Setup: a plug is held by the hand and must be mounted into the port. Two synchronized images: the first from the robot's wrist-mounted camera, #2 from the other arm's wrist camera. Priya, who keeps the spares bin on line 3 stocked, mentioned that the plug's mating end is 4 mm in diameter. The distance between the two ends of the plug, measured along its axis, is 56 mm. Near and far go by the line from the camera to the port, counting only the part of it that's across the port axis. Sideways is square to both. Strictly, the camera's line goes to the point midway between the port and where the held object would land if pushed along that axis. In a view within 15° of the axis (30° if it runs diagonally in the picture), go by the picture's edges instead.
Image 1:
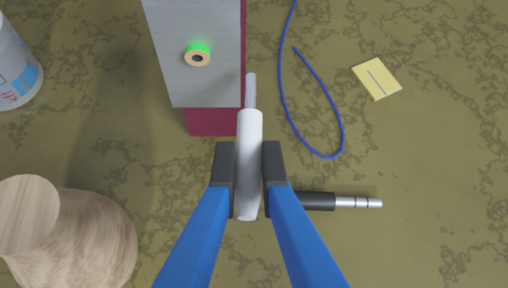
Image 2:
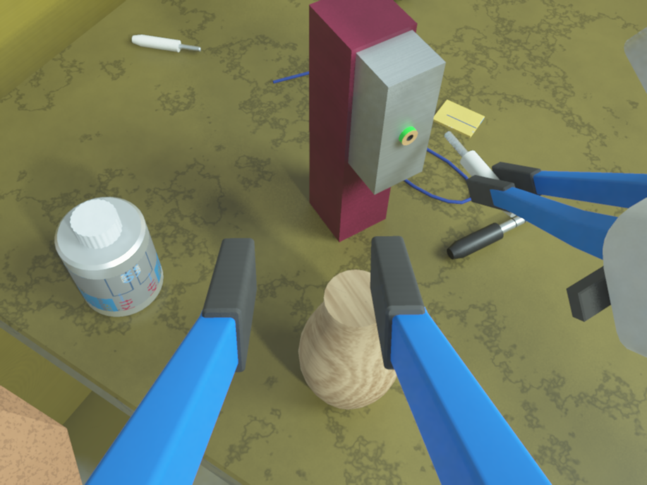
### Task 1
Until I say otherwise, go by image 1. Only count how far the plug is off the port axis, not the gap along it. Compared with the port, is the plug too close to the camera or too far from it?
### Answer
Too far
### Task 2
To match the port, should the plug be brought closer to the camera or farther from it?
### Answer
Closer
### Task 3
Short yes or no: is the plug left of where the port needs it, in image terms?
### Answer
No
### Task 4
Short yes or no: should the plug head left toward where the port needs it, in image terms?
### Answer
Yes
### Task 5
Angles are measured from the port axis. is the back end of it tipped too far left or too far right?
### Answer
left
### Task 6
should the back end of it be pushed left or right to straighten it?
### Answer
right
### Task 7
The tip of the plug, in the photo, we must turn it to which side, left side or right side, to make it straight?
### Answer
left
